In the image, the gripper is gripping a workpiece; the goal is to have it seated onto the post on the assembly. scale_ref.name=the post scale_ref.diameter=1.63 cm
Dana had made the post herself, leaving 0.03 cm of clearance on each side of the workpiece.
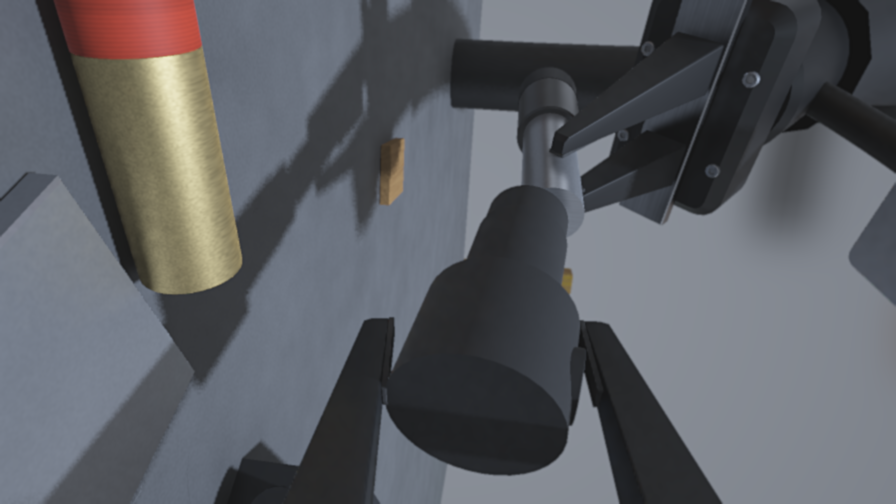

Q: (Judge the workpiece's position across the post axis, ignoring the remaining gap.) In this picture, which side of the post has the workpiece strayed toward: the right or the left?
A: It has strayed toward the left.
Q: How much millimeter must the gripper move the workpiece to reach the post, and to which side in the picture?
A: 6 mm to the right
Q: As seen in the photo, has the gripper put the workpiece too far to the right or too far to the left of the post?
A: It has put it too far to the left.
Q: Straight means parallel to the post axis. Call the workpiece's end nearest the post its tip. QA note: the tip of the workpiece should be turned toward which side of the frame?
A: Left
